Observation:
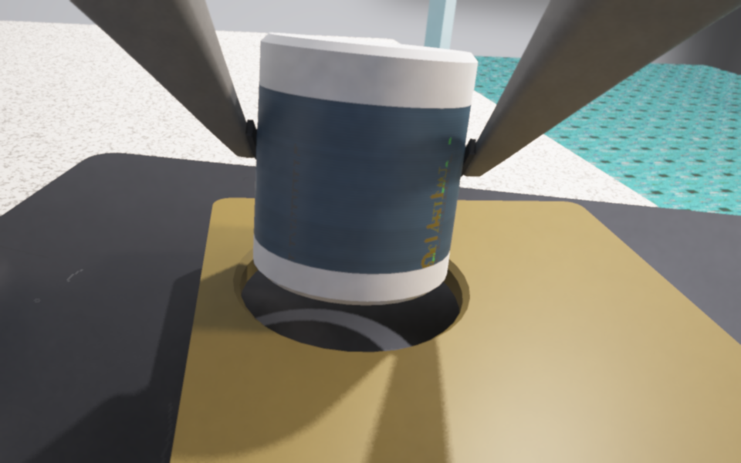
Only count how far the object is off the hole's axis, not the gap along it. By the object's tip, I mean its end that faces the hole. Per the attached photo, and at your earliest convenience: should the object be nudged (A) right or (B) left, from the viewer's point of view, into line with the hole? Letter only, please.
A
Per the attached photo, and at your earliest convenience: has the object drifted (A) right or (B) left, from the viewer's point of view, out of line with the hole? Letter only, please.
B
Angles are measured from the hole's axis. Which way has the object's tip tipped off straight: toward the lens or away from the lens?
Toward the lens, by 8.1°.
